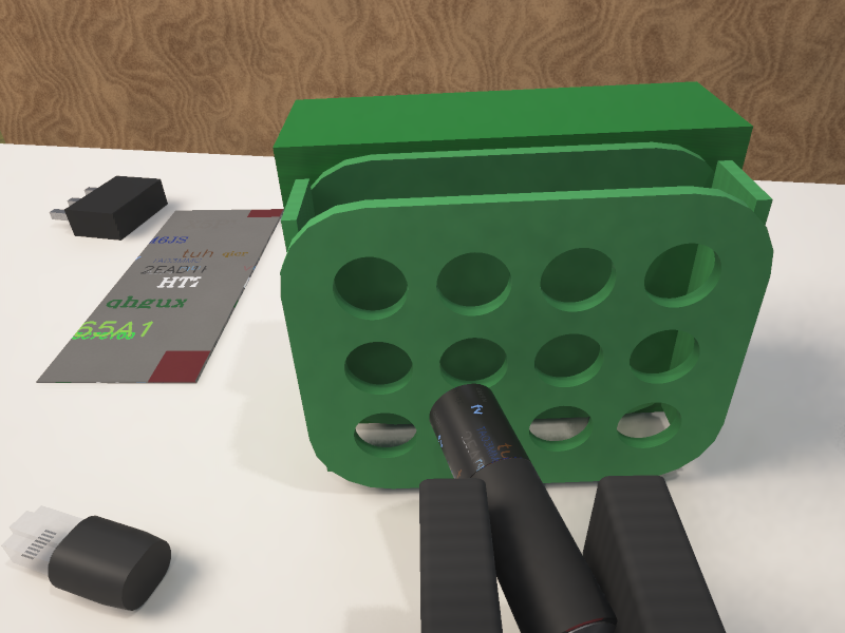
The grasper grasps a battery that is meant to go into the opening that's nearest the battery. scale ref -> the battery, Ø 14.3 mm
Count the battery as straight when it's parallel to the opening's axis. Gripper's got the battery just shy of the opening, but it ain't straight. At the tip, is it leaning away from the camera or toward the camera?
Toward
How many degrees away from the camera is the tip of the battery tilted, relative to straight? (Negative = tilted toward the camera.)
-7°
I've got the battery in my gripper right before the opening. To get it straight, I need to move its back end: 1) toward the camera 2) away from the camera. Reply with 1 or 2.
1
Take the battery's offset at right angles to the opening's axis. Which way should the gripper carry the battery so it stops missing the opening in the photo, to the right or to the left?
It should carry it to the right.
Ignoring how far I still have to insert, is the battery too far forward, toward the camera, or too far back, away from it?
It's too far back.
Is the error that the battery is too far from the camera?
Yes
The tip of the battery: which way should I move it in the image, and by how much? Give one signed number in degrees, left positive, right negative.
-16°
